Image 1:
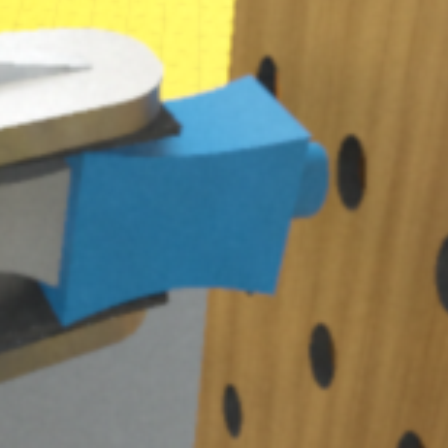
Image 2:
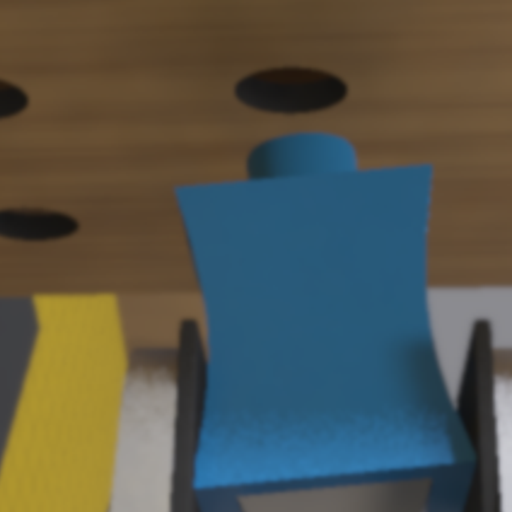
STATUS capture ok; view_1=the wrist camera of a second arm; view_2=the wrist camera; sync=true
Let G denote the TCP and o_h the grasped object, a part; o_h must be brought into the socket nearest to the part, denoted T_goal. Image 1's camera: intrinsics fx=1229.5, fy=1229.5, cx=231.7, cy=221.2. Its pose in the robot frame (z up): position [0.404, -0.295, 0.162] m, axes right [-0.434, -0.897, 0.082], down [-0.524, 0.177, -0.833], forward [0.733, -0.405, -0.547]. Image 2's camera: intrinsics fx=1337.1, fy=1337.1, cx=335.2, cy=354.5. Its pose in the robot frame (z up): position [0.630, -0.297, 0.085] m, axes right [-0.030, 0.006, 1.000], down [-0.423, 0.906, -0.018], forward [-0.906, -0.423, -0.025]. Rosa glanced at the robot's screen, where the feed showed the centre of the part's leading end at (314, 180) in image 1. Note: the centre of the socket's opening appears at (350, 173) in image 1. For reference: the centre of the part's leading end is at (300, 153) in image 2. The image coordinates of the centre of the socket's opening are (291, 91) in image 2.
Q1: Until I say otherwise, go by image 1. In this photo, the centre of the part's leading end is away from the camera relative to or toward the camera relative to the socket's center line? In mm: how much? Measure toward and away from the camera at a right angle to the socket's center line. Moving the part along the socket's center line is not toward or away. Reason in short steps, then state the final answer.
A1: Image 1: tip at (314, 180), socket at (350, 173)
Image 2: tip at (300, 153), socket at (291, 91)
Let g be the gap along the axis, d the offset away from image 1's camera, and s the offset downward in image 1
s ≈ 0.0 mm
In image 1 it looks 4.8 mm out along the axis: 0.87 g + 0.5 d = 4.8
In image 2 it looks 5.9 mm out along the axis: 0.81 g - 0.46 d + 0.37 s = 5.9
Solving: g = 6.4 mm, d = -1.5 mm
=> Toward, 1.5 mm
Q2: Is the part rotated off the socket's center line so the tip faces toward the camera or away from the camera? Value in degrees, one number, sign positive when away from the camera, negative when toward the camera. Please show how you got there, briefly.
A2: If it were straight, the part would be seen about 62° from end-on
It's seen about 59° from end-on
Its tail end leans 62 - 59 = 3° toward the camera, so its tip points away from the camera
=> 3
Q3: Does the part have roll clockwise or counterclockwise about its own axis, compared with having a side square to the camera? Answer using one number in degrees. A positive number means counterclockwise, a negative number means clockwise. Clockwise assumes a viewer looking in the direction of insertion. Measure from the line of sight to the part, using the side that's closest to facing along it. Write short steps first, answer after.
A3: Across its tip, its midline runs from (306, 212) to (322, 147)
Square to the camera, that would run from (318, 218) to (310, 142)
So it's rolled about 34° clockwise
=> -34
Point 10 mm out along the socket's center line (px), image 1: (285, 185)
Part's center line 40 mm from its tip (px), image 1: (19, 209)
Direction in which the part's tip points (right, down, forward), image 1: [0.89, -0.10, 0.45]
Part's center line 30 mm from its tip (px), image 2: (329, 437)
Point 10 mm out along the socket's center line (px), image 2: (290, 177)
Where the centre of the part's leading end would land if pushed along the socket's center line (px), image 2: (300, 98)
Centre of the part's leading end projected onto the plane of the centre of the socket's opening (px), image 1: (356, 172)
